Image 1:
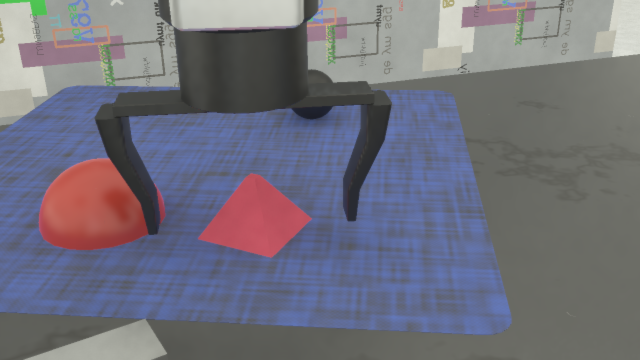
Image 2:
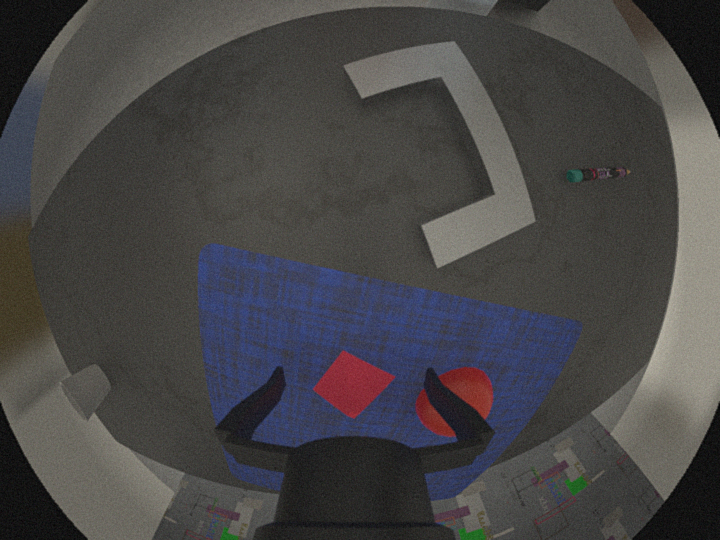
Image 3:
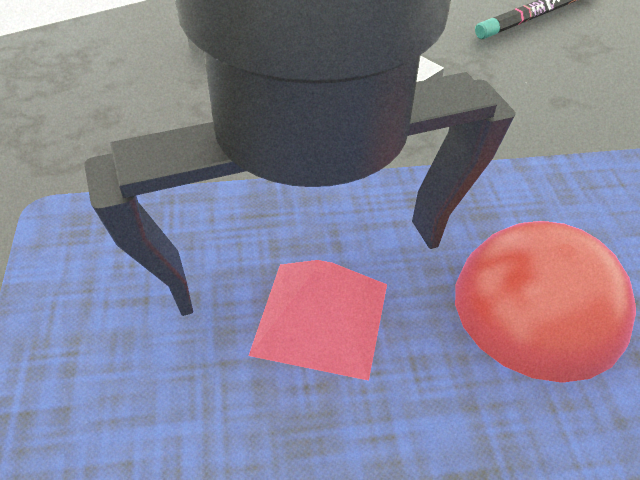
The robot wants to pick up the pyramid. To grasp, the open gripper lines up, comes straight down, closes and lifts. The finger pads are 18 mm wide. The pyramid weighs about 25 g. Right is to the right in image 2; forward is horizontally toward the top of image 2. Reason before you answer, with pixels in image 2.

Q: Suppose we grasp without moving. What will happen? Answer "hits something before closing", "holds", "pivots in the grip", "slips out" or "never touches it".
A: Open fingertips: (284, 376) and (424, 377)
Their height above the table: 15 mm
Way in: clear.
The fingers overlap it by 13 mm from their tips.
They meet a corner or a slope.
That's too steep for friction to hold.
Answer: slips out
